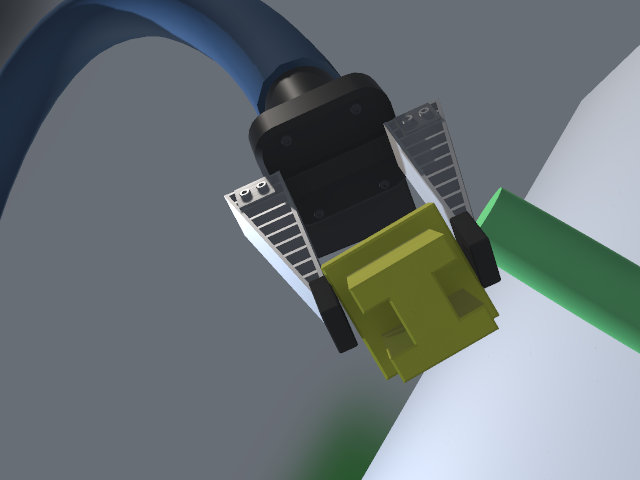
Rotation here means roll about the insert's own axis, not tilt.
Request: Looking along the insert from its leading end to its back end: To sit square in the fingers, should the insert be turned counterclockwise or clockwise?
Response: clockwise
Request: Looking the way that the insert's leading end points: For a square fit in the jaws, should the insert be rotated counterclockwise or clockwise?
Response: counterclockwise
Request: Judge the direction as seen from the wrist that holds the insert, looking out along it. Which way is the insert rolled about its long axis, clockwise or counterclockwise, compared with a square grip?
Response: clockwise
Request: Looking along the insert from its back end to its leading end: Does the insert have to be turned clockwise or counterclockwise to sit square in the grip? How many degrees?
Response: counterclockwise, 6°
